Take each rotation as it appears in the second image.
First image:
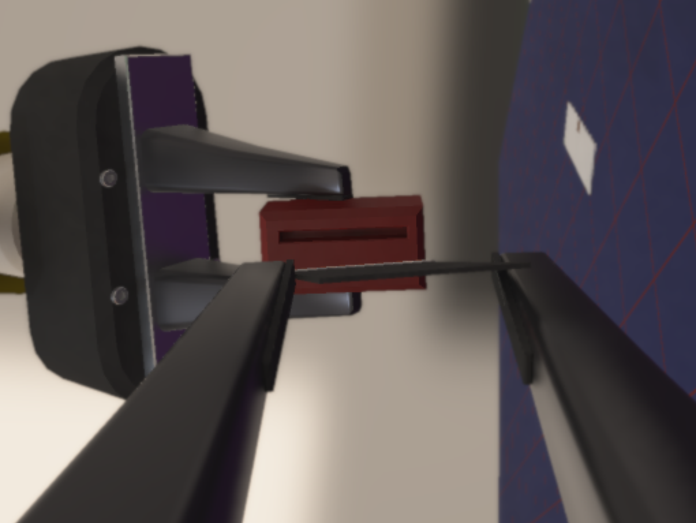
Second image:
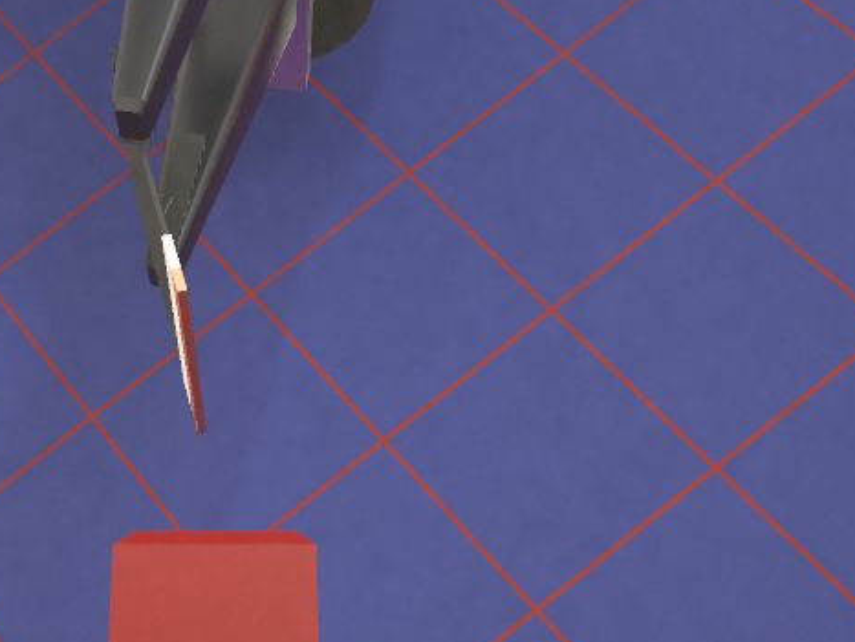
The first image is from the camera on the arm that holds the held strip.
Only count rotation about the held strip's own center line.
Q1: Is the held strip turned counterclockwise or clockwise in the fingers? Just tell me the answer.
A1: clockwise
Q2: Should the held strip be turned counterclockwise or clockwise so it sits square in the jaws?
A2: counterclockwise
